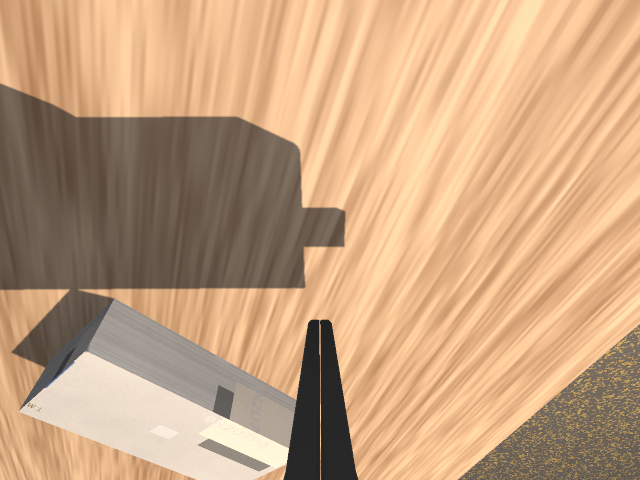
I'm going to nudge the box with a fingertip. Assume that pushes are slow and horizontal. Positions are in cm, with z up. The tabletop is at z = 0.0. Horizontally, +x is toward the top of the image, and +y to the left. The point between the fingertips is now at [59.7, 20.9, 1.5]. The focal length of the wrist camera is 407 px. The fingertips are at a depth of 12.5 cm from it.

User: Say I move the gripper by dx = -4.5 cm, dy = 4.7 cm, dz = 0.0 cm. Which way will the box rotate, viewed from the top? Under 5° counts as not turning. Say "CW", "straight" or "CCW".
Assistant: straight

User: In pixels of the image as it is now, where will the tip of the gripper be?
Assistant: [193, 404]
